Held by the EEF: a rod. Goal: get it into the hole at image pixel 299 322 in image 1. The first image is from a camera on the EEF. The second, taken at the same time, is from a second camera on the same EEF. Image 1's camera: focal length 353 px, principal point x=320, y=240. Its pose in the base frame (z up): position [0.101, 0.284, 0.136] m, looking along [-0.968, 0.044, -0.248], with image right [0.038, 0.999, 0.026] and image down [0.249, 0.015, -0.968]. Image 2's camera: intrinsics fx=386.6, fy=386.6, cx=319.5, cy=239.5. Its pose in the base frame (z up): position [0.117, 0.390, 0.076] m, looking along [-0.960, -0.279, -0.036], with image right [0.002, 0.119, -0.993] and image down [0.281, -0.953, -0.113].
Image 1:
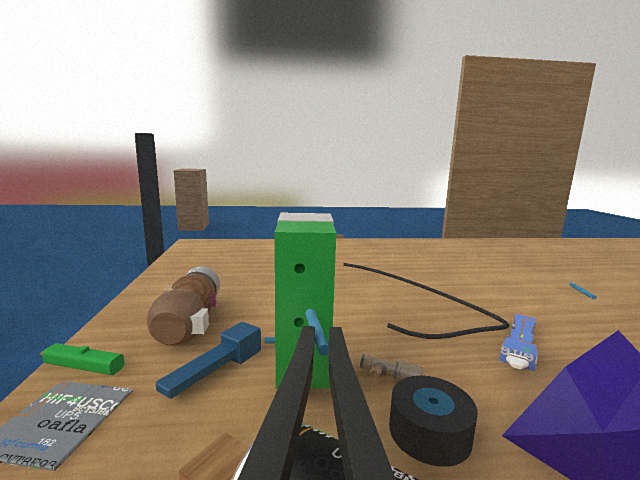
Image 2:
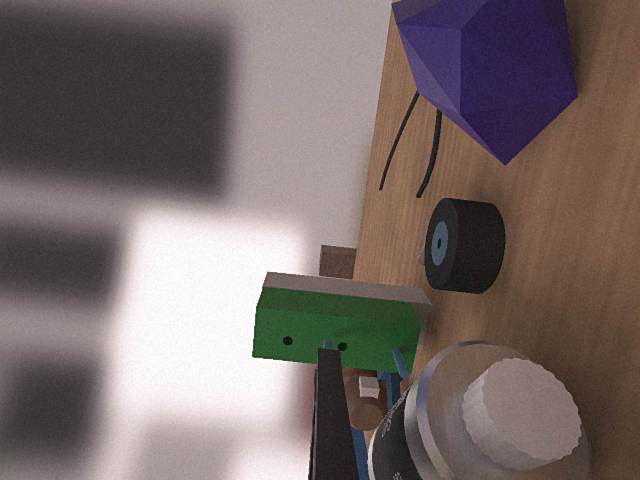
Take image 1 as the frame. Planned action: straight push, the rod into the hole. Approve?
No. Swing the rod's rear end 8° left and 3° to the far side, pivoting on its leading end. Shift the rod 5.4 mm left and 8.5 mm to the far side. Then guide it straight in.
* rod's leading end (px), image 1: x=310, y=313
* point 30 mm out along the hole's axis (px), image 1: x=297, y=356
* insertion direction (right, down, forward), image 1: [-0.04, -0.25, 0.97]
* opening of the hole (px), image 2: x=342, y=346
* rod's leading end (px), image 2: x=327, y=343
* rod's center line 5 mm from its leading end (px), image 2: x=327, y=347
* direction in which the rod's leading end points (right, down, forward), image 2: [0.03, -0.14, 0.99]
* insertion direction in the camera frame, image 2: [0.00, -0.28, 0.96]
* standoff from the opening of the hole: 7.0 mm
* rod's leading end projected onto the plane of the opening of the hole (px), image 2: x=327, y=335
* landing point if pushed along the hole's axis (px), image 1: x=310, y=306
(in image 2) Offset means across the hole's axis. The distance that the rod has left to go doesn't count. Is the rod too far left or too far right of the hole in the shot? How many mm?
Left, 7.3 mm
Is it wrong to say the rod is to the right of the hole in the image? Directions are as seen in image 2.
Yes
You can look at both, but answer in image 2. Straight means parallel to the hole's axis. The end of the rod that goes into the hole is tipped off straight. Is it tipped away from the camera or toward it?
away
